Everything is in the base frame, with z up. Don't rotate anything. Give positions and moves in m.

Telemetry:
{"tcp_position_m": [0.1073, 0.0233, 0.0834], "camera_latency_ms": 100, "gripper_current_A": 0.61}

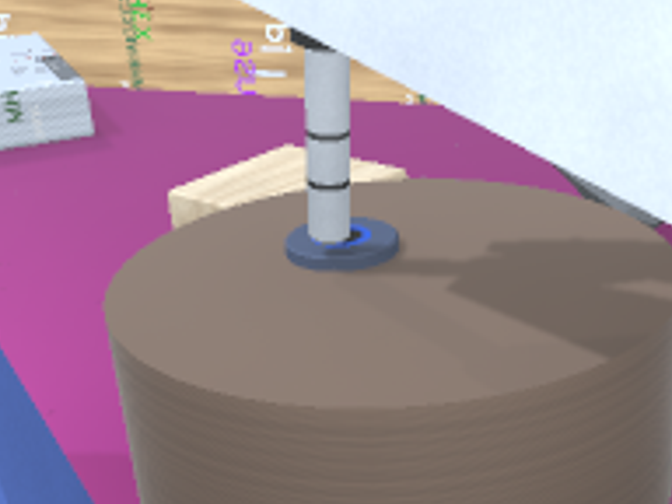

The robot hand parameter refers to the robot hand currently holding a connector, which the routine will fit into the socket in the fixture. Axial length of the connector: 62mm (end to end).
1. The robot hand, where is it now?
[0.1073, 0.0233, 0.0834]

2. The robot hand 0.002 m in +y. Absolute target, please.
[0.1073, 0.0253, 0.0834]
